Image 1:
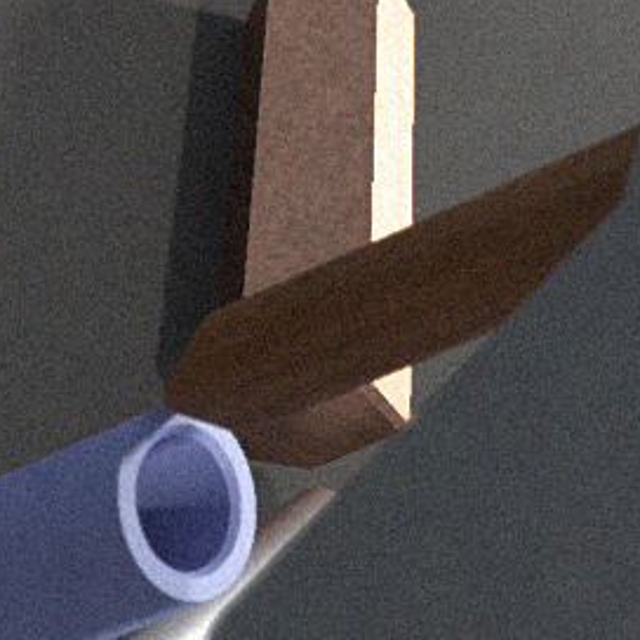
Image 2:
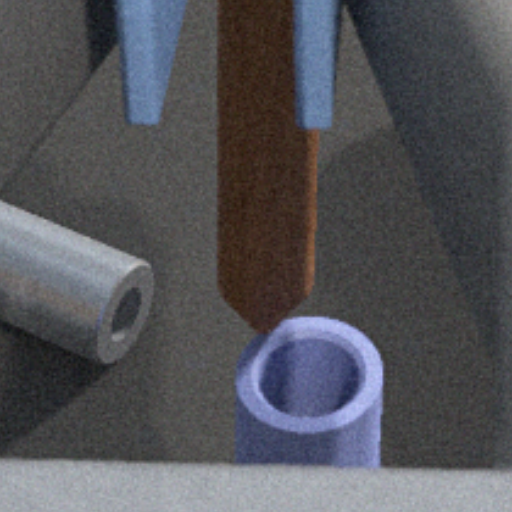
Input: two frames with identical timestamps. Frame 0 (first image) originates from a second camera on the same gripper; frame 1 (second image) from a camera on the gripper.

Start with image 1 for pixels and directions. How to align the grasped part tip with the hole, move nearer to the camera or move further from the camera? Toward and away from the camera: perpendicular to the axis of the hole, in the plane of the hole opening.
Nearer
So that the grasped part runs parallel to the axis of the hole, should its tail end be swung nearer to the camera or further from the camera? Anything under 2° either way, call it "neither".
neither
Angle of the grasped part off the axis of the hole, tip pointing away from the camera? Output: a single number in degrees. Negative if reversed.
0
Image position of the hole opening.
(190, 499)
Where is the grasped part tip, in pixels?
(176, 396)
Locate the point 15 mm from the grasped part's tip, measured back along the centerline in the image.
(386, 305)
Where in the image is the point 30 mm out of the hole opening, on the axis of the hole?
(633, 310)
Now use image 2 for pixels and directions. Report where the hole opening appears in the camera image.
(309, 372)
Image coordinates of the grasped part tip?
(264, 324)
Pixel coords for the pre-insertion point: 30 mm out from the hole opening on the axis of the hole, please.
(317, 37)
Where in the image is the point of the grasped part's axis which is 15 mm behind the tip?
(267, 167)
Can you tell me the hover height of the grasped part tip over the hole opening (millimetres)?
0
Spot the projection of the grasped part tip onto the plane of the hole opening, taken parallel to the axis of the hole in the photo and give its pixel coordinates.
(264, 325)
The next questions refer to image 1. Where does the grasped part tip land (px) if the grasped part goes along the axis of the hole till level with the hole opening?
(173, 397)
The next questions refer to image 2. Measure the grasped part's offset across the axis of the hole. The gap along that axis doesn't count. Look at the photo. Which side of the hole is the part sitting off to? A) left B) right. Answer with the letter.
A
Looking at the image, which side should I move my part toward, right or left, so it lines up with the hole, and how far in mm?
Right, 3 mm
